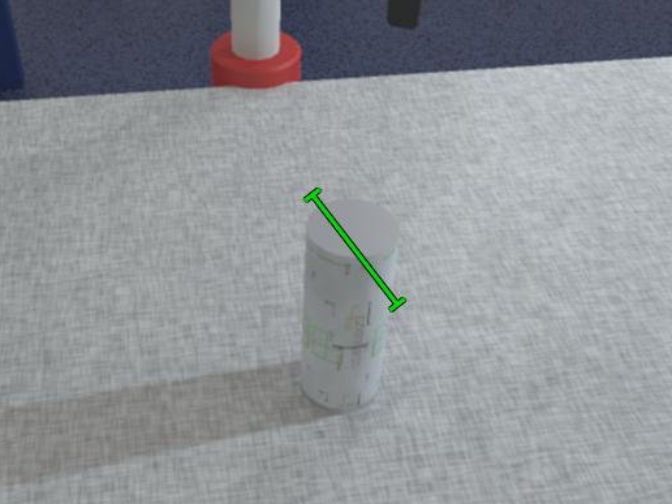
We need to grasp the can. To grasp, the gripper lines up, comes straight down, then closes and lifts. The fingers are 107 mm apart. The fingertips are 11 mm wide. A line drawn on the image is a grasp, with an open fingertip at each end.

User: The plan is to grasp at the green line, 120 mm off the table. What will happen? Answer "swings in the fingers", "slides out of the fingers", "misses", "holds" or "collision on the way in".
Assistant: holds
